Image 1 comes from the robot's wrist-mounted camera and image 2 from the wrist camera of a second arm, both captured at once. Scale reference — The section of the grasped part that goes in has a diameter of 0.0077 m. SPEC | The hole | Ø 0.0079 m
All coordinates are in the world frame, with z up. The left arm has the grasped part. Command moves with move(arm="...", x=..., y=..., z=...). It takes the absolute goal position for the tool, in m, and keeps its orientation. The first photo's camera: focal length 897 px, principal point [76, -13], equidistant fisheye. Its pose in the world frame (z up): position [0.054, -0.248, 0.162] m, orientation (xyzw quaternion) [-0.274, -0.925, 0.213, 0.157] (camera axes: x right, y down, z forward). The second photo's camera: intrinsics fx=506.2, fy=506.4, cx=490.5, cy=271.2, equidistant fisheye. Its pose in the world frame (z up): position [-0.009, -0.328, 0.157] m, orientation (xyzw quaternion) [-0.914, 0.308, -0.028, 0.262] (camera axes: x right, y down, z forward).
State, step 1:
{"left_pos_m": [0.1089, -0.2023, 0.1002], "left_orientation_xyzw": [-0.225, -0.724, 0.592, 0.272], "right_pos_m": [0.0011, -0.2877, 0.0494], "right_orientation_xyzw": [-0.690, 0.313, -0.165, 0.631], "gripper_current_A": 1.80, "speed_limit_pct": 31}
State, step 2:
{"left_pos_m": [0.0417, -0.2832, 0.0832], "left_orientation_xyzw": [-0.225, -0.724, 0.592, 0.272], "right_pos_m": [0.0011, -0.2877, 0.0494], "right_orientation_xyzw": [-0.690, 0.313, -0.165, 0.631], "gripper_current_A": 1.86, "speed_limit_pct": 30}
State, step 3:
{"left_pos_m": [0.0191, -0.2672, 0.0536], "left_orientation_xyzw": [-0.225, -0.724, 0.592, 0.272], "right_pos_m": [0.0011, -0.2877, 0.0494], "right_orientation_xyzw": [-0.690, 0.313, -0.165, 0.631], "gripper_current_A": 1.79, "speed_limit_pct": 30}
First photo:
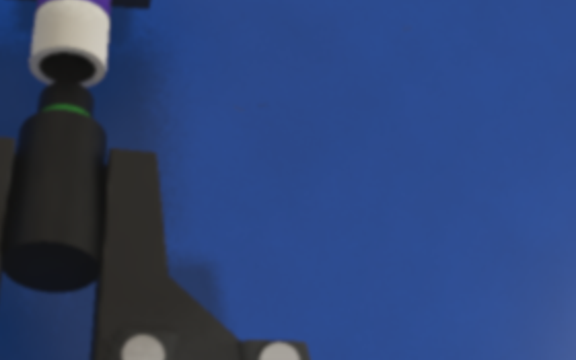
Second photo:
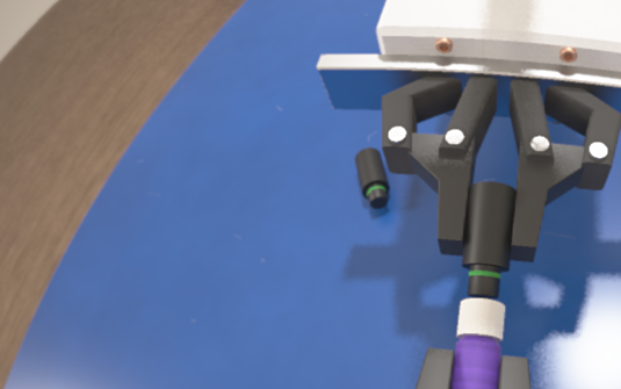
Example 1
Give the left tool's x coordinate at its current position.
0.0191 m
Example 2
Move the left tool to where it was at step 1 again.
move(arm="left", x=0.1089, y=-0.2023, z=0.1002)
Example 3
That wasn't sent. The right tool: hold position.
move(arm="right", x=0.0011, y=-0.2877, z=0.0494)
